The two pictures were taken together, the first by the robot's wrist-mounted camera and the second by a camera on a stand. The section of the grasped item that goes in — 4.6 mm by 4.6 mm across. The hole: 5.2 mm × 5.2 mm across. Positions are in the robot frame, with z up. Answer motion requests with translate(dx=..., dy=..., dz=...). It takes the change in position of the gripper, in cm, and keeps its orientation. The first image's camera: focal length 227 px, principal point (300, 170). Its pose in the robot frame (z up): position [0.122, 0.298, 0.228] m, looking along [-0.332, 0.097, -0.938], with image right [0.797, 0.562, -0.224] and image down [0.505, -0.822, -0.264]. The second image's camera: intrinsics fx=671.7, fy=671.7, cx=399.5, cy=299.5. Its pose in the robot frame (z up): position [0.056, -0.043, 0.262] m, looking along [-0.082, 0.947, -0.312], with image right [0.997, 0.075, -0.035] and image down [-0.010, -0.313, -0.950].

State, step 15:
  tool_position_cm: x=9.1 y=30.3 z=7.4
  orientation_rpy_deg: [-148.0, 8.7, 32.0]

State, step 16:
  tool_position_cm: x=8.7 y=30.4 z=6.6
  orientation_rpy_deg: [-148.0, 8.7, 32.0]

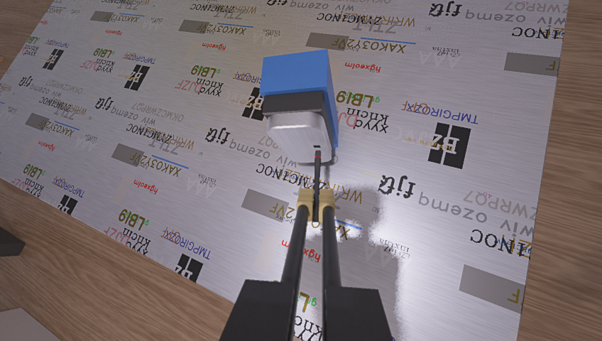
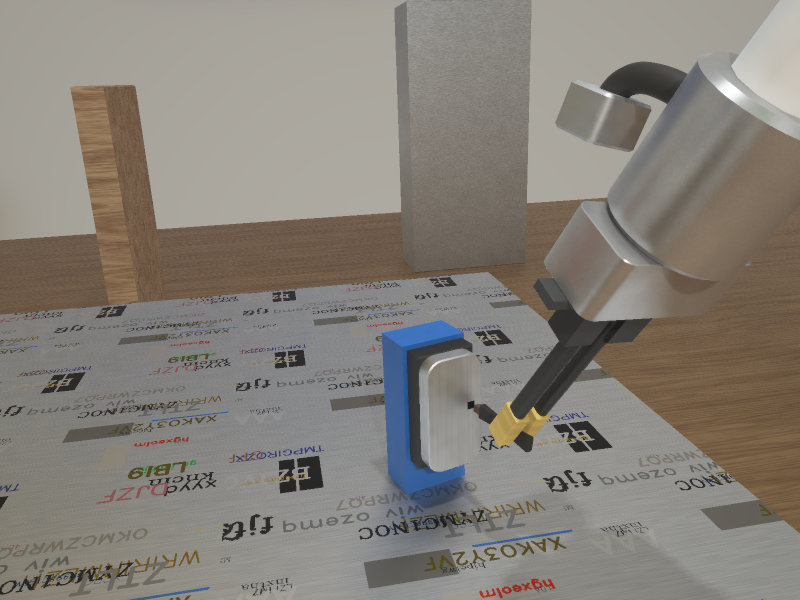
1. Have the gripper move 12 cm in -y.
translate(dx=0.0, dy=-12.0, dz=0.0)
